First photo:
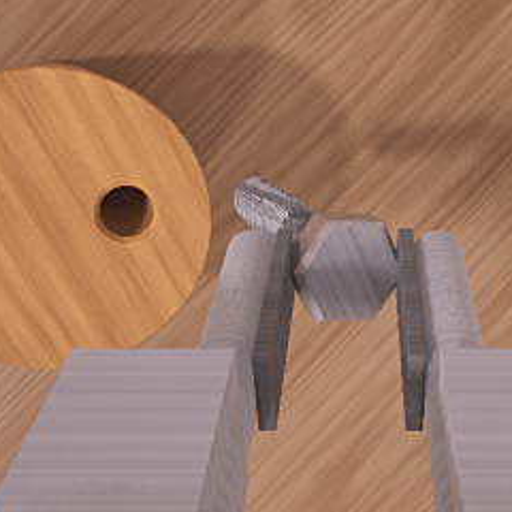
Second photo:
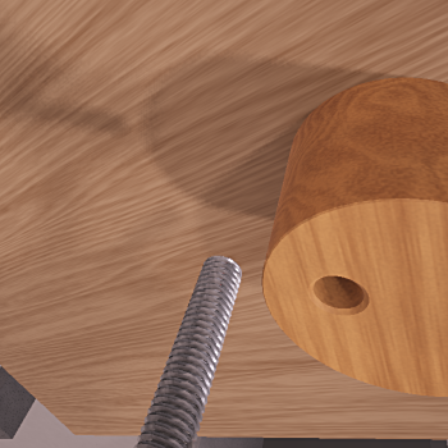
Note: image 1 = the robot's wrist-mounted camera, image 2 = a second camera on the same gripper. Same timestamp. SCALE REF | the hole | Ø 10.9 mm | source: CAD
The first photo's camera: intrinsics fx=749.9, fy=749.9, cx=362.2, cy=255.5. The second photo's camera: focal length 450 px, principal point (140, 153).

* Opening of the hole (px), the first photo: (127, 212)
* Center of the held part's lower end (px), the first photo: (255, 198)
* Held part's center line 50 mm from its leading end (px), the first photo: (334, 259)
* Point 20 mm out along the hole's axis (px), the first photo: (137, 233)
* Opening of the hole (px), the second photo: (337, 296)
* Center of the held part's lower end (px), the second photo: (222, 268)
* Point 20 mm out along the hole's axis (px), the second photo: (333, 374)
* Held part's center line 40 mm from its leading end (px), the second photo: (170, 427)
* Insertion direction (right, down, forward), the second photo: [0.37, -0.54, 0.76]
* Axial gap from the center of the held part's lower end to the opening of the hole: 1 mm
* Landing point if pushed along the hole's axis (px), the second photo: (224, 265)
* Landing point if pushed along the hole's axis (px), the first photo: (254, 197)

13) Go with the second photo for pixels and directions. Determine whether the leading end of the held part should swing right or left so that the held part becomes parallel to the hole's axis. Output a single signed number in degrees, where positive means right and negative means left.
0

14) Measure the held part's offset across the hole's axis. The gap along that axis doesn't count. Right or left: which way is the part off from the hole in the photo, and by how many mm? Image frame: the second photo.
Left, 27 mm

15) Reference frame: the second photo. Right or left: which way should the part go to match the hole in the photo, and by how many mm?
Right, 27 mm

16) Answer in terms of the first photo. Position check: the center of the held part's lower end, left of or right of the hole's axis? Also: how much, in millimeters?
Right, 27 mm

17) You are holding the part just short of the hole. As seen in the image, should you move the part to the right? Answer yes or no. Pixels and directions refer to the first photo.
No
